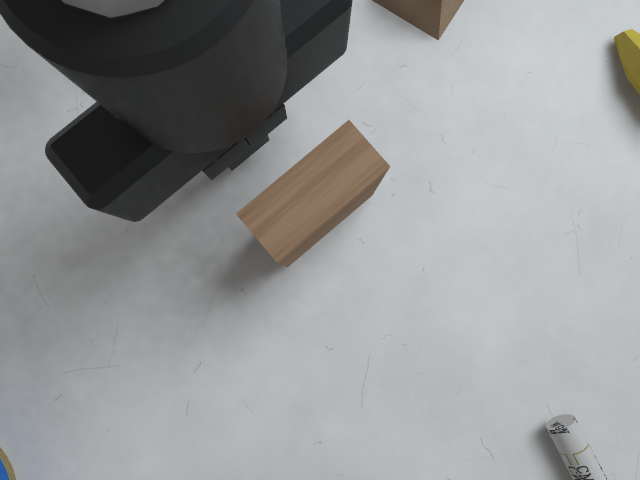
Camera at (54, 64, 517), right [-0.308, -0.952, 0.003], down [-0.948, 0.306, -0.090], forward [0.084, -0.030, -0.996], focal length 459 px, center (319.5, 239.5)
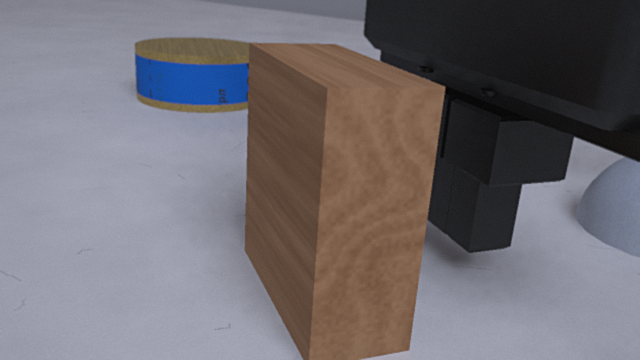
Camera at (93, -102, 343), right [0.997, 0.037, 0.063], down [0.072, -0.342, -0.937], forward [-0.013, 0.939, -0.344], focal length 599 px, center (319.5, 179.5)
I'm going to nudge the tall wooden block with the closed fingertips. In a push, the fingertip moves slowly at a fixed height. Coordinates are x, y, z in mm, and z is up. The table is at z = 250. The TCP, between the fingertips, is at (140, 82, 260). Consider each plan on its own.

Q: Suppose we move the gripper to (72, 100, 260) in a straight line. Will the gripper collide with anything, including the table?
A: Yes.

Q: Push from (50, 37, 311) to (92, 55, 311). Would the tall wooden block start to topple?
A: Yes.

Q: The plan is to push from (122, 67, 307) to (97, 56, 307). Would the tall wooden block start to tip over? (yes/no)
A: yes

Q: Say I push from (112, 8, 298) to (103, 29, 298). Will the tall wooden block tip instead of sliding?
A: No

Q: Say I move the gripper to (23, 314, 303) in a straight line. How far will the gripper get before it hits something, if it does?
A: All the way

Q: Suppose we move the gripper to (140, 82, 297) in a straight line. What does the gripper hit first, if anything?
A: Nothing

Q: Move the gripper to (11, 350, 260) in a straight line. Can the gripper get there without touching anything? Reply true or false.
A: false

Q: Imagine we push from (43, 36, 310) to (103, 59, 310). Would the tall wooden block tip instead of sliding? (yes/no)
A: yes

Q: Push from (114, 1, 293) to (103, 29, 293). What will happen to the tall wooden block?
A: It slides along with almost no turn.
